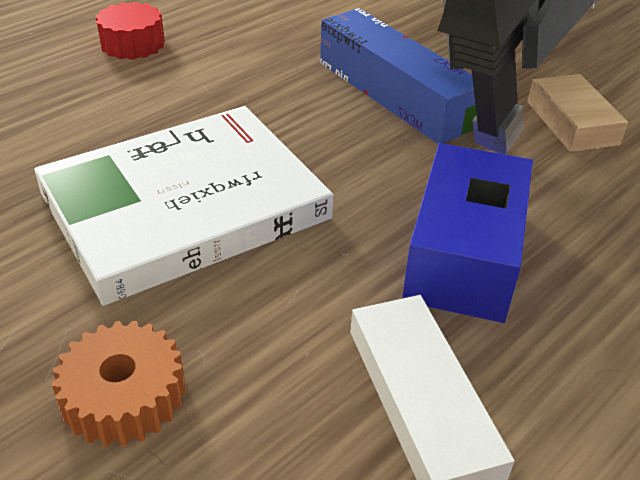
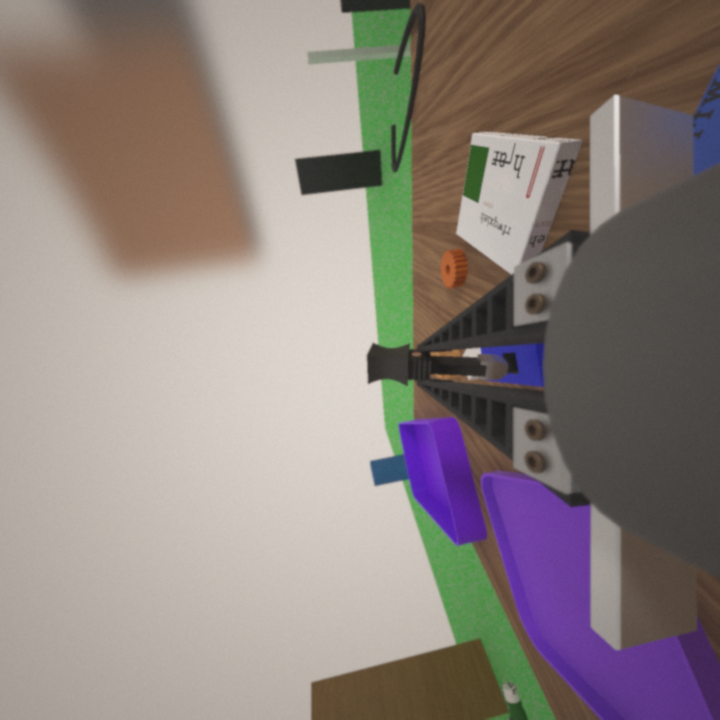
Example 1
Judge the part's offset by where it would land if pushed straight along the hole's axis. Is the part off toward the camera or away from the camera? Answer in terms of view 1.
away from the camera
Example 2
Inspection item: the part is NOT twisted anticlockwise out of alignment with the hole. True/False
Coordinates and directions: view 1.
True
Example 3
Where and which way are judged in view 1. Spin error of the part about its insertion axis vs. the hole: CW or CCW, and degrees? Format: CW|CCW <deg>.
CW 22
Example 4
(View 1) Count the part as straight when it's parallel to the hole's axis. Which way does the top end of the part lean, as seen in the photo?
Left
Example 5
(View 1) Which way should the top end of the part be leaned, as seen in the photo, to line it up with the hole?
Right
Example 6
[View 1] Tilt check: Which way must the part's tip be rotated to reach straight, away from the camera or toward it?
The tip must be rotated 17° toward the camera.
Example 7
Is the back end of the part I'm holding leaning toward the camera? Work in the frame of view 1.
Yes.
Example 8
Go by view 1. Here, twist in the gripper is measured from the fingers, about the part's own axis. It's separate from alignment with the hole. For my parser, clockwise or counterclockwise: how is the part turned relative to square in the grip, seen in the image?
clockwise
